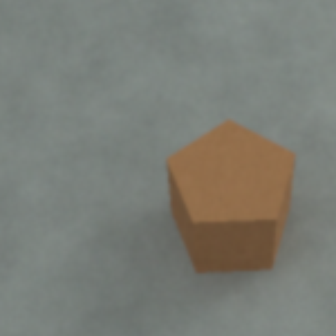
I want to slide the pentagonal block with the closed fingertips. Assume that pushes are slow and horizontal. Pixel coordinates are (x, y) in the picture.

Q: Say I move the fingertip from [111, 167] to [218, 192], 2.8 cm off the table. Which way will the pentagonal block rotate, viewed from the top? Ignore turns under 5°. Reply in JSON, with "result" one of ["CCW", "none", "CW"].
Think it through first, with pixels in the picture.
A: In the picture, it goes mostly right.
The center of mass is at [231, 201]. Projected to the push's height, it's at [231, 191].
The push's line passes through the center of mass.
Pushing right, through the center of mass, slides it with almost no turn.
Answer: {"result": "none"}
